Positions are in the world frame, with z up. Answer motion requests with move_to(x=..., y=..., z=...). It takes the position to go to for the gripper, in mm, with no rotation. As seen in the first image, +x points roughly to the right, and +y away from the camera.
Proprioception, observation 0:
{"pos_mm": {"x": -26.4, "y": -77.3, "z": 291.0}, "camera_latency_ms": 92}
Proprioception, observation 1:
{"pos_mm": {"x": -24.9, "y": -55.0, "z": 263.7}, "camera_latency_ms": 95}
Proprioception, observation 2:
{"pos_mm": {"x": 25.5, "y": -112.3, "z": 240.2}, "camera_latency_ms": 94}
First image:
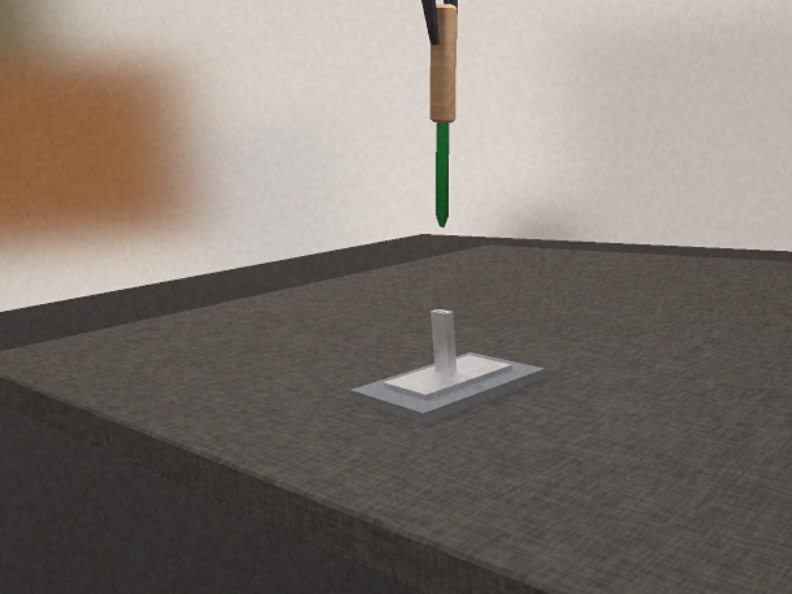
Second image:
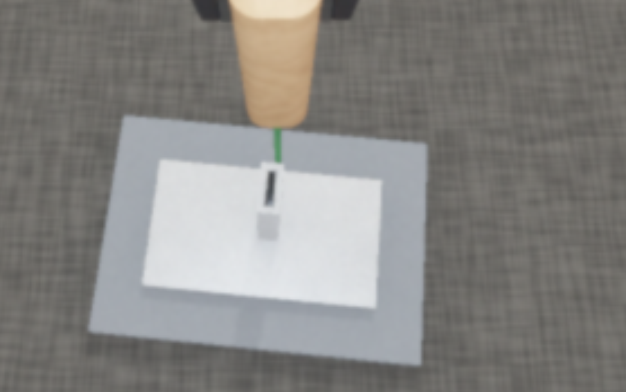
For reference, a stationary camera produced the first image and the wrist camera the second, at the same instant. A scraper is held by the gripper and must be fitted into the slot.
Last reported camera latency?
94 ms

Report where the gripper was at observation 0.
{"x": -26.4, "y": -77.3, "z": 291.0}
